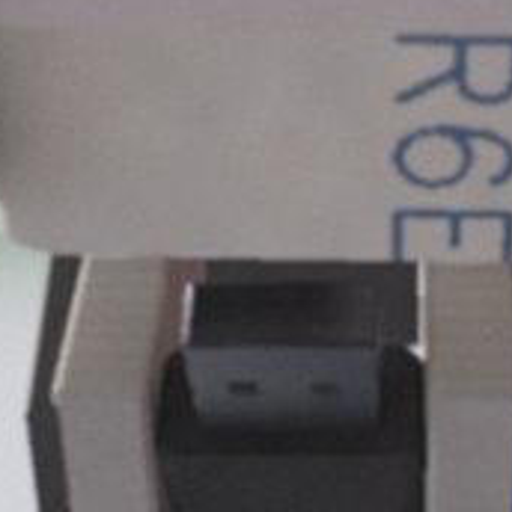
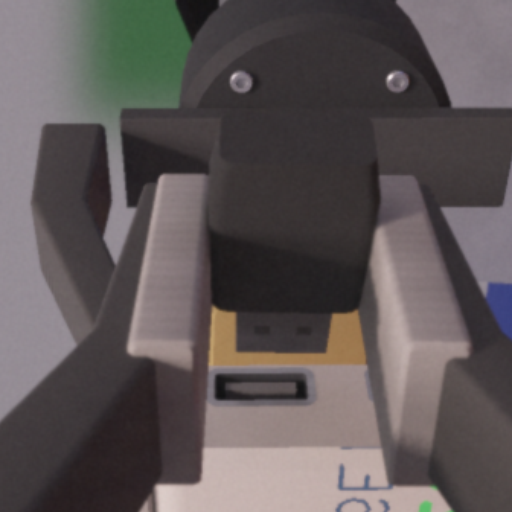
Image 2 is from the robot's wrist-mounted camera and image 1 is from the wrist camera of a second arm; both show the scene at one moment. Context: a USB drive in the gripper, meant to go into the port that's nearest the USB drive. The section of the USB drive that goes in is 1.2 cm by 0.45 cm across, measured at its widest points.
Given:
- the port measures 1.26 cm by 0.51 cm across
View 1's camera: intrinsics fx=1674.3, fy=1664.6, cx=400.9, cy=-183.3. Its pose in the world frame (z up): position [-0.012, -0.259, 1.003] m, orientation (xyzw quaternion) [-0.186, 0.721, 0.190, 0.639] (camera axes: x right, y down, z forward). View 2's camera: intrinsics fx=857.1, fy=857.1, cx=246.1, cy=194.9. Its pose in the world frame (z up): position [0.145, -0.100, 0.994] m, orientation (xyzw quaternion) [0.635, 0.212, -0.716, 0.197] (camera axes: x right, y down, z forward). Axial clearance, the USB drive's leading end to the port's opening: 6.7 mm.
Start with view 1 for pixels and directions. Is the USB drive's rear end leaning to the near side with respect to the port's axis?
no
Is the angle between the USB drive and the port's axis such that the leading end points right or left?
left
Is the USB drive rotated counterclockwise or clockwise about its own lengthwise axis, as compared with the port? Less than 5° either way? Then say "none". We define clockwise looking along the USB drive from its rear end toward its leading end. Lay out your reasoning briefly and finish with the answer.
Across its leading end, its midline runs from (184, 312) to (378, 312)
Matched to the port, that would run from (184, 311) to (378, 313)
So it's rolled about 1° clockwise
Answer: none
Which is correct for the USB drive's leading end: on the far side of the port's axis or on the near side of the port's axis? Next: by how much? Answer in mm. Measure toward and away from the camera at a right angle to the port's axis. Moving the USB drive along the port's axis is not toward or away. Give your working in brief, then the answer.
Leading end at (281, 312), port at (238, 209)
Gap along the axis ≈ 6.7 mm
Pushed straight in, it lands at (278, 231)
Its miss has a component of 25.3 px to the near side
Scale that way ≈ 11.43 px/mm
Offset = 25.3 / 11.43 = 2.2 mm
Answer: near side, 2.2 mm
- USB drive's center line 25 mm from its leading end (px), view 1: (300, 479)
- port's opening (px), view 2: (260, 386)
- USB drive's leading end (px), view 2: (280, 339)
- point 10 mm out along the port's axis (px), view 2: (261, 330)
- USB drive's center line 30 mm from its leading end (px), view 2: (293, 188)
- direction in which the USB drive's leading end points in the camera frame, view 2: [-0.02, 0.66, 0.75]
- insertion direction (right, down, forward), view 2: [0.00, 0.85, 0.53]
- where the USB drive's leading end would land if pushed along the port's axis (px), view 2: (279, 376)
